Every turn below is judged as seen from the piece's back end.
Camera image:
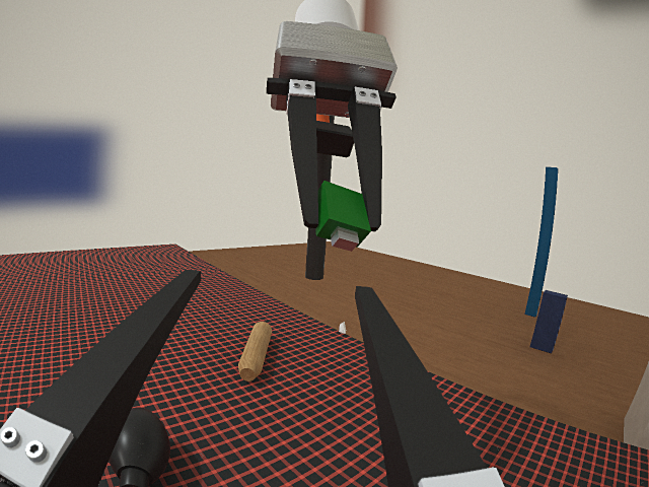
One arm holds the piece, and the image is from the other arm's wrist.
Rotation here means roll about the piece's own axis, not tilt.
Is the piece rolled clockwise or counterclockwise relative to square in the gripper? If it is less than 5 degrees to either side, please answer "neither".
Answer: counterclockwise
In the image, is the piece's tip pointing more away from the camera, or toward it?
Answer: toward
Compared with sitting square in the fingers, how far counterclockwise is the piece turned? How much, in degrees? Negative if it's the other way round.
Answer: 18
